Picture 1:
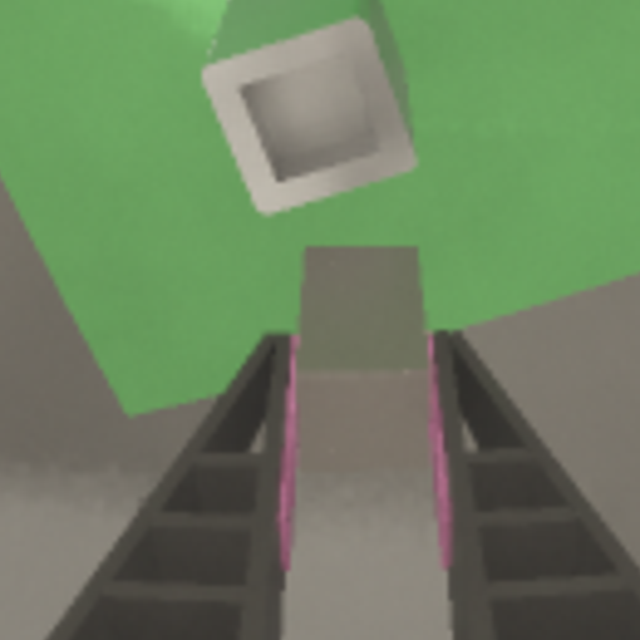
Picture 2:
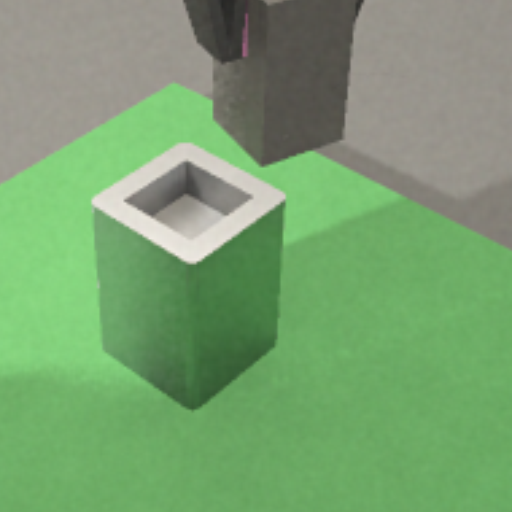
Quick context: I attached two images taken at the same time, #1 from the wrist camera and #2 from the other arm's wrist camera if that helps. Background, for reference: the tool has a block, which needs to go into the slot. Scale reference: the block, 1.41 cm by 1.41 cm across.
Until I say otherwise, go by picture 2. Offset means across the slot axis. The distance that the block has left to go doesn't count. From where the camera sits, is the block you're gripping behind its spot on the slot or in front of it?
In front

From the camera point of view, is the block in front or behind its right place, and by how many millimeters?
In front, 9.4 mm

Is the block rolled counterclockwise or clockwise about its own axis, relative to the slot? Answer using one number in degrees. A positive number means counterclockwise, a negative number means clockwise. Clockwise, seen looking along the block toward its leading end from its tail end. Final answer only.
-18

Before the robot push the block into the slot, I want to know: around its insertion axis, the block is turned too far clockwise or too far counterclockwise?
Too far clockwise
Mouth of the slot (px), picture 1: (310, 119)
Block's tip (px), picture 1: (361, 293)
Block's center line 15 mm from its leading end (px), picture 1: (362, 362)
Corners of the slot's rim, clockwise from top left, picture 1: (237, 86), (345, 52), (381, 151), (277, 183)
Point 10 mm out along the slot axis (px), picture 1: (307, 150)
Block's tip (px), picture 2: (276, 129)
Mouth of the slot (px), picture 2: (188, 198)
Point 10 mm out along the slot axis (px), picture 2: (188, 150)
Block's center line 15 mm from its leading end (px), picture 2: (281, 41)
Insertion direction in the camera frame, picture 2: [0.02, 0.76, 0.64]
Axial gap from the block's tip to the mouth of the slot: 20.9 mm
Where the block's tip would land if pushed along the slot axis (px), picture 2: (271, 236)
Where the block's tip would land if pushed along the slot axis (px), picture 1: (360, 215)
